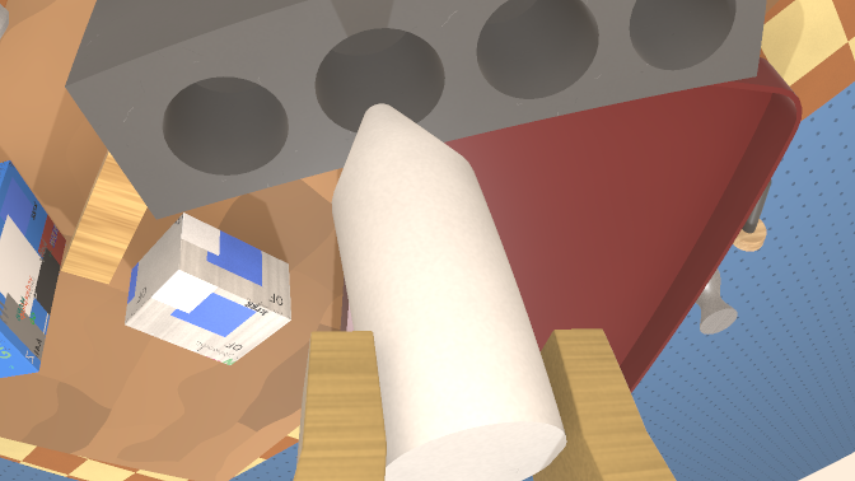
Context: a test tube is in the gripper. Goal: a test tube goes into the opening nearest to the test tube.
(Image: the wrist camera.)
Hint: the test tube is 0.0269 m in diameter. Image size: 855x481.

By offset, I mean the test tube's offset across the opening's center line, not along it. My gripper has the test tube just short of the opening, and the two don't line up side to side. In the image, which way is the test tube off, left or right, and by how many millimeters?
Left, 1.8 mm
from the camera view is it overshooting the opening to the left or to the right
to the left
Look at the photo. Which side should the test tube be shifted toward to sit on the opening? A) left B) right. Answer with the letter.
B
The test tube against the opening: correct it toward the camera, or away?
toward the camera
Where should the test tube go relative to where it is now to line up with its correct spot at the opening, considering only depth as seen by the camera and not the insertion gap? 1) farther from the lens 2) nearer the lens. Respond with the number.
2
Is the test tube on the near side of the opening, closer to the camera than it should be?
No
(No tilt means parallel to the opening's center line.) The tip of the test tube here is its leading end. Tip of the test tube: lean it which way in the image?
Right
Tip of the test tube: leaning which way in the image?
Left
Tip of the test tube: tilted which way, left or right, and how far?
2.8° to the left
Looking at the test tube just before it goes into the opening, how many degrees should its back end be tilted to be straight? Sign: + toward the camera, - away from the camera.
+1.6°
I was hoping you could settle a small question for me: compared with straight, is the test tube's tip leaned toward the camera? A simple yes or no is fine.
Yes
